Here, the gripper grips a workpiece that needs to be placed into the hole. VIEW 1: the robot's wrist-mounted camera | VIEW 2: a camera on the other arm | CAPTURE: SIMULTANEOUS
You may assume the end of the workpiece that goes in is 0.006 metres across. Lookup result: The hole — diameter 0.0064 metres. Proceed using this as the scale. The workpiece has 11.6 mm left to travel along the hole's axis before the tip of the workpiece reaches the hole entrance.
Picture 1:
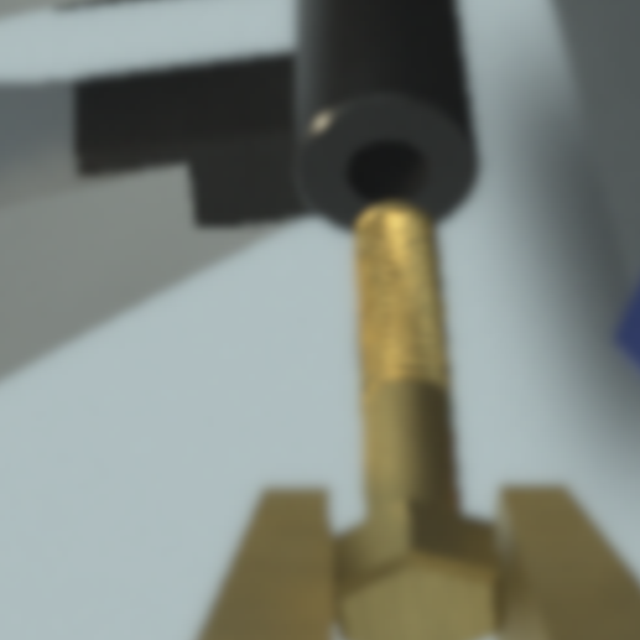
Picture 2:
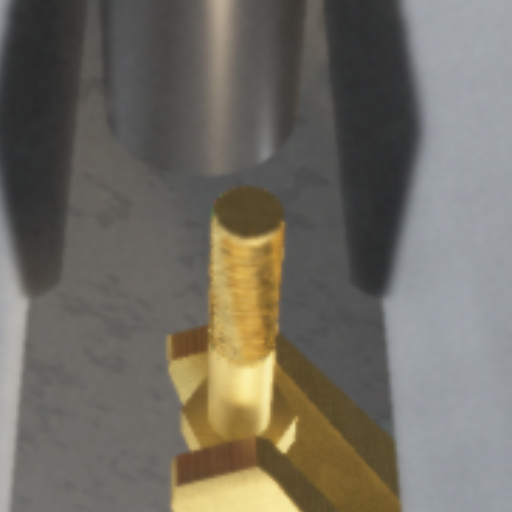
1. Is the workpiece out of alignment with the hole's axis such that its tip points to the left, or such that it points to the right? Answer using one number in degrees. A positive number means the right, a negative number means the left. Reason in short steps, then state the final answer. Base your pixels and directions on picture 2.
Tip at (248, 212)
30 mm back along its center line: (237, 424)
If it were straight, that would be at (237, 424)
The difference has a component of 0.0 px to the left
At about 10.59 px/mm, that's 0.0 / 10.59 = 0.0 mm
Its tail end leans asin(0.0 / 30) = 0° that way
Answer: 0

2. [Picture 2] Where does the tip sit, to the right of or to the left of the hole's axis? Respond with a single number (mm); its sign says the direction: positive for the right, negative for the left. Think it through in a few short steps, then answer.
Tip at (248, 212), hole at (201, 108)
Gap along the axis ≈ 11.6 mm
Pushed straight in, it lands at (253, 105)
Its miss has a component of 52.2 px to the right
Scale that way ≈ 13.65 px/mm
Offset = 52.2 / 13.65 = 3.8 mm
Answer: 3.8

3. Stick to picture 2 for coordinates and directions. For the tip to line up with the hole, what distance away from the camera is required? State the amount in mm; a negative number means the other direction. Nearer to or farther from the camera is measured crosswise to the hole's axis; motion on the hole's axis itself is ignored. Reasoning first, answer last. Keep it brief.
Picture 2: tip at (248, 212), hole at (201, 108)
Picture 1: tip at (396, 235), hole at (387, 172)
Let g be the gap along the axis, d the offset away from picture 2's camera, and s the offset to the right in picture 2
s ≈ 3.8 mm
In picture 2 it looks 8.1 mm out along the axis: 0.72 g - 0.7 d + 0.02 s = 8.1
In picture 1 it looks 0.4 mm across the axis (right is positive): 1.0 d - 0.02 s = 0.4
Solving: g = 11.6 mm, d = 0.5 mm
Answer: -0.5
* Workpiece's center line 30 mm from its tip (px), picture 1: (417, 585)
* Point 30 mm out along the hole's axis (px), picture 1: (405, 475)
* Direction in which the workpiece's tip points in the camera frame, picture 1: [-0.01, -0.66, 0.75]
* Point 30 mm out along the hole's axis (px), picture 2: (198, 353)
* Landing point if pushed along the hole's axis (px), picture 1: (390, 131)

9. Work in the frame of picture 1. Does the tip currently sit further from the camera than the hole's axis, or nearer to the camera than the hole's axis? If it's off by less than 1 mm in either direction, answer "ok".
Nearer

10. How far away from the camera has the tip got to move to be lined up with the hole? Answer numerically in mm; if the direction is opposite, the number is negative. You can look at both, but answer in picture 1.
3.8
